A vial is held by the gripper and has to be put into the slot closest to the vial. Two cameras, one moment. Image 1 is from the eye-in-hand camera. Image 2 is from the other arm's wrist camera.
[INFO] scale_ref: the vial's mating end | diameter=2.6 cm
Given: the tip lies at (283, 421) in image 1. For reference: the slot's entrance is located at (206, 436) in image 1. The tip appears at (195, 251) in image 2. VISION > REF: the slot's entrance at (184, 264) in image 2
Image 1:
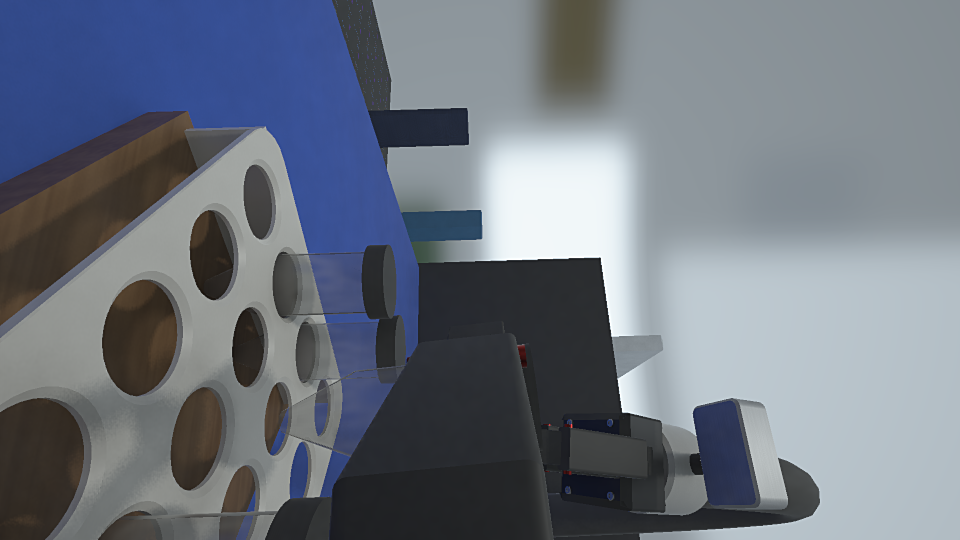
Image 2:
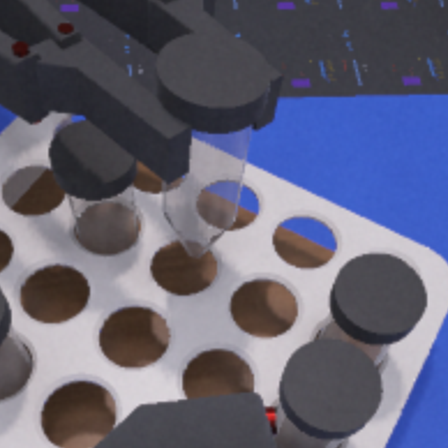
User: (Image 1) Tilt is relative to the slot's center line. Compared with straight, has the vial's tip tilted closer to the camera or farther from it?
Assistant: Farther from the camera.
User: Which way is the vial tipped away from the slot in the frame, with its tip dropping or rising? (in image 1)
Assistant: dropping
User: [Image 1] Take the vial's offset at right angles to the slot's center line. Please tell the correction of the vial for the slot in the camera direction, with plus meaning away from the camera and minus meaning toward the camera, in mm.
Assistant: -7 mm
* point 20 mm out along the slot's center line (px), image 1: (276, 434)
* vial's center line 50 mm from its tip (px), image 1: (446, 404)
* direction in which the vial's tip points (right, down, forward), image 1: [-0.99, 0.11, 0.03]
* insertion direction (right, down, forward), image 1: [-1.00, 0.03, -0.01]
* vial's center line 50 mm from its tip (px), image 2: (206, 147)
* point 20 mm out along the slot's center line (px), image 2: (183, 235)
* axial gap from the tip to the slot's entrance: 19 mm
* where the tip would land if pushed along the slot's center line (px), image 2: (195, 278)
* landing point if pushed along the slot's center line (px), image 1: (221, 423)
